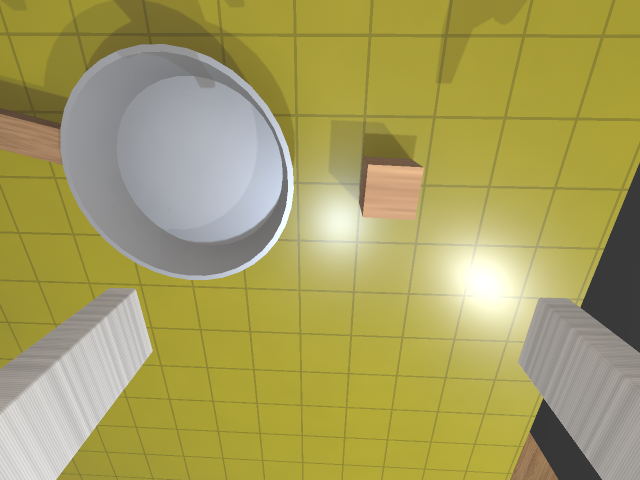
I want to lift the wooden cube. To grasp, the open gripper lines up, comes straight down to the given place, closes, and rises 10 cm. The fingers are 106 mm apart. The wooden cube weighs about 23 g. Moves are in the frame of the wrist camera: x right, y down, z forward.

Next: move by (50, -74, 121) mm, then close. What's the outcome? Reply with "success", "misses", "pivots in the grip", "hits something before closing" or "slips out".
success
